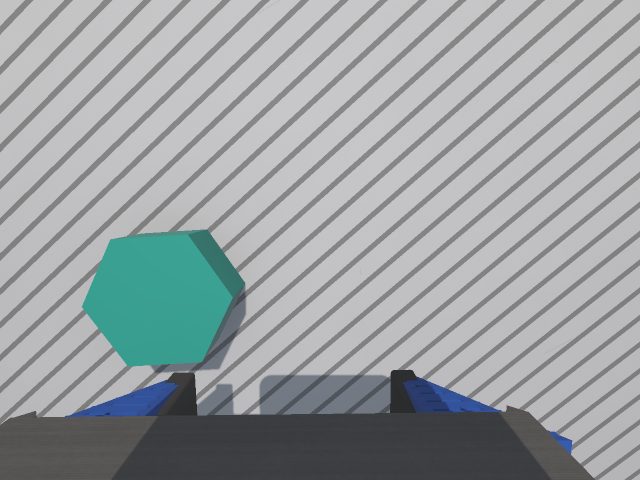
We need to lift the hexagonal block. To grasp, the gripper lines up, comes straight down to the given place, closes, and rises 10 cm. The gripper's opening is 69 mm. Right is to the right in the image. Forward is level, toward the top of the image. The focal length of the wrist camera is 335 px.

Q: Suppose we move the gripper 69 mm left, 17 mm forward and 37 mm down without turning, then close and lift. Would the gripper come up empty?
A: Yes.

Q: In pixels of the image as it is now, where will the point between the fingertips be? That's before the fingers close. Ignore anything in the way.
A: (149, 314)

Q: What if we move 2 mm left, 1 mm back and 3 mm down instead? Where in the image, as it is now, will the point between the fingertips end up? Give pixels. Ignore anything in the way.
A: (289, 392)
